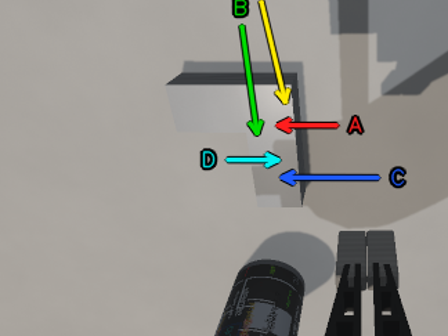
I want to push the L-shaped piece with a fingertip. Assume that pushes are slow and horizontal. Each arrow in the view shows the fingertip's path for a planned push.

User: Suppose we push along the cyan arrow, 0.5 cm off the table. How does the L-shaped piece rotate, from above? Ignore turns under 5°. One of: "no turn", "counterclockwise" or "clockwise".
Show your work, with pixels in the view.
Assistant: The push goes from (227, 159) to (277, 160).
In the view, it goes mostly right.
The center of mass is at (256, 130). Projected to the push's height, it's at (258, 126).
The push's line passes below the center of mass.
Pushing right, below the center of mass, turns it counterclockwise.
Answer: counterclockwise
